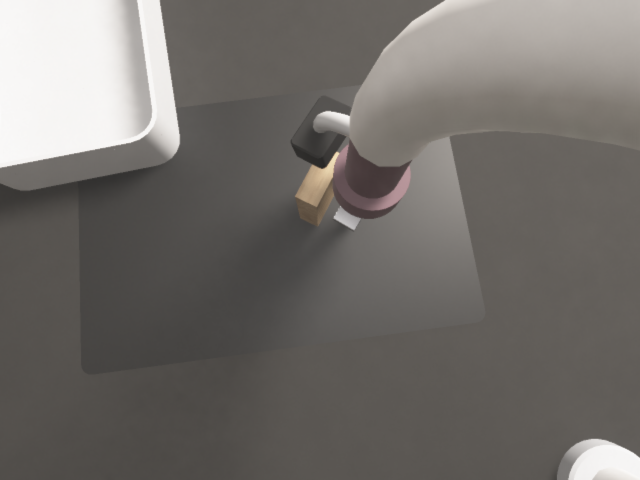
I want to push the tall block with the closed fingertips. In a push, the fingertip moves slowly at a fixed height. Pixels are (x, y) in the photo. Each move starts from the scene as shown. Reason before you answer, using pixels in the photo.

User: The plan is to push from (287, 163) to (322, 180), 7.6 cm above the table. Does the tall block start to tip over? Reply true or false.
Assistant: Center of mass: (320, 189)
The push is 7.6 cm up, and the edge of the base is 1.2 cm past the center of mass.
Tipping takes table friction over about 0.2, and most tables have more.
Answer: true

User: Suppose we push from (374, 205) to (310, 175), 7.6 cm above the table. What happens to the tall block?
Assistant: Center of mass: (320, 189)
The push is 7.6 cm up, and the edge of the base is 1.2 cm past the center of mass.
Tipping takes table friction over about 0.2, and most tables have more.
Answer: It starts to tip over.
